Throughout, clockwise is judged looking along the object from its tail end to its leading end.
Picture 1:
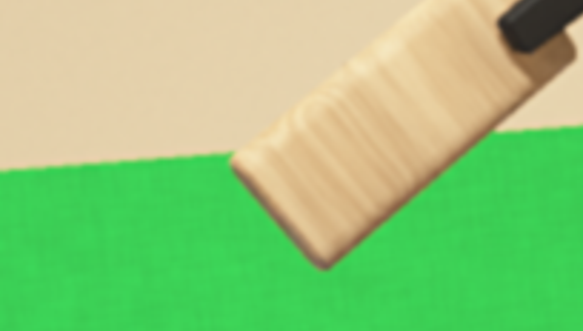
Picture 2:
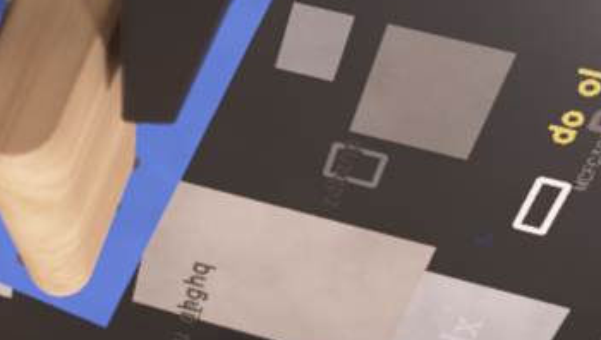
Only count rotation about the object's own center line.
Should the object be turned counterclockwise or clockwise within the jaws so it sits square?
counterclockwise

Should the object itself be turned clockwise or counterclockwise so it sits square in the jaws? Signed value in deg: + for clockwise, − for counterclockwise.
-18
